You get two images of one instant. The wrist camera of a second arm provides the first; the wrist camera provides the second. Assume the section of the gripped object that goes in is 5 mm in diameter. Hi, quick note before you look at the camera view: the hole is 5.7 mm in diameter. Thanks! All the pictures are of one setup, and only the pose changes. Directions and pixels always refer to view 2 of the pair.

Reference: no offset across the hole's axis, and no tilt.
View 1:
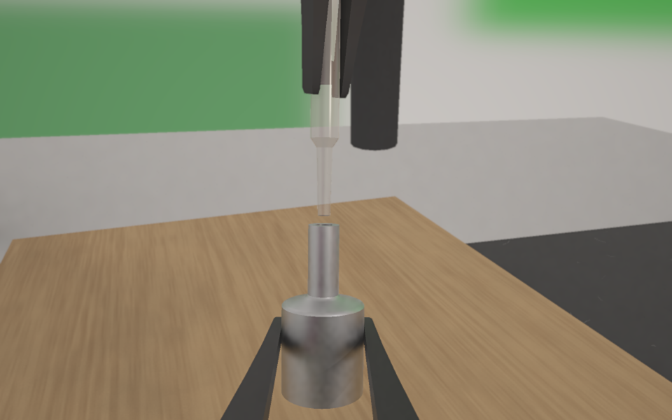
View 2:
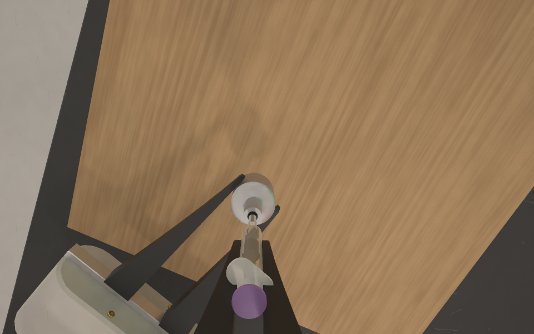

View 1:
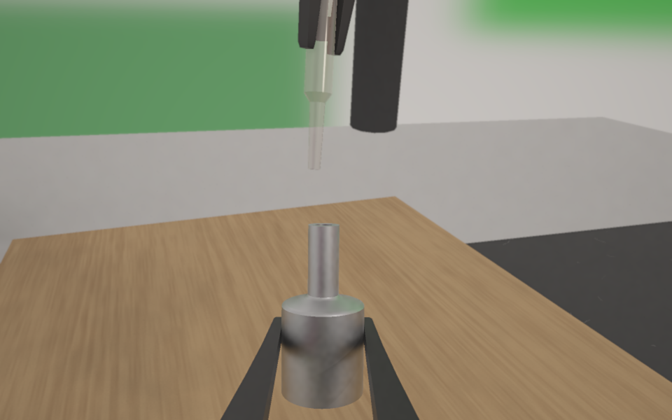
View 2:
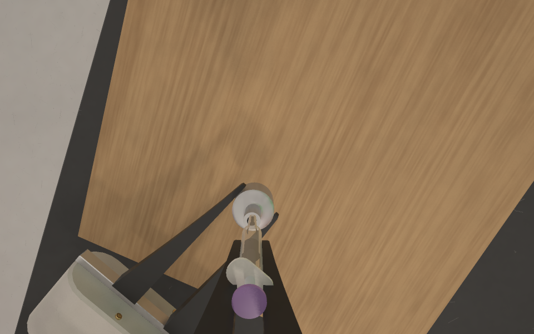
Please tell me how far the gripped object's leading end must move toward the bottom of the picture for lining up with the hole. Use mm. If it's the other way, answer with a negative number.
6.2
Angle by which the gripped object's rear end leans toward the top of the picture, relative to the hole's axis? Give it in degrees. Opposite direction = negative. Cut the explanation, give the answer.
-2.7
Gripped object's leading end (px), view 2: (252, 218)
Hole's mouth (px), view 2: (251, 220)
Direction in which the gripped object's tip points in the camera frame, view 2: [-0.02, -0.17, 0.99]

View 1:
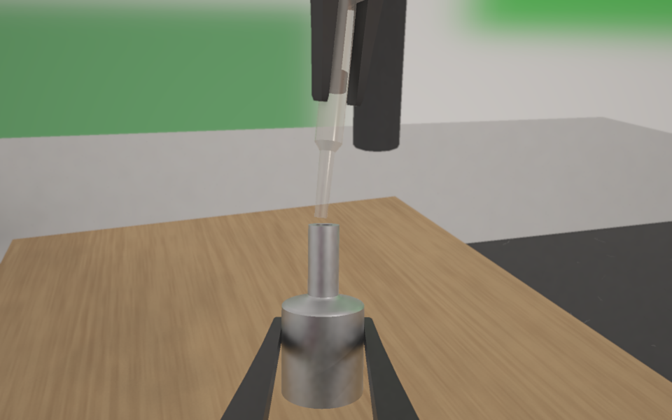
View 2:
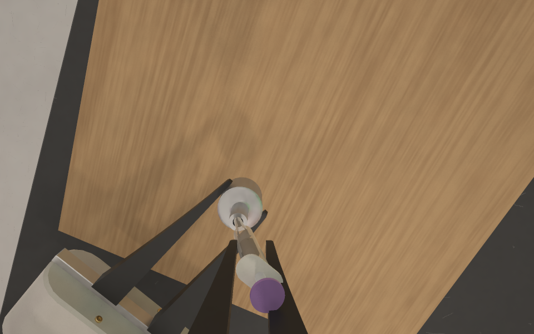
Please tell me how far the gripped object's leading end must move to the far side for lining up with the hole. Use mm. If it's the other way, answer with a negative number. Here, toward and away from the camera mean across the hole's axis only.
1.5
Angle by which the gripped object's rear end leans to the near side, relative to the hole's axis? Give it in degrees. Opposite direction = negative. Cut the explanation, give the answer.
3.3
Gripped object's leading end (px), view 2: (237, 220)
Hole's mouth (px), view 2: (237, 222)
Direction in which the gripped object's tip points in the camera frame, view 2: [-0.18, -0.13, 0.97]
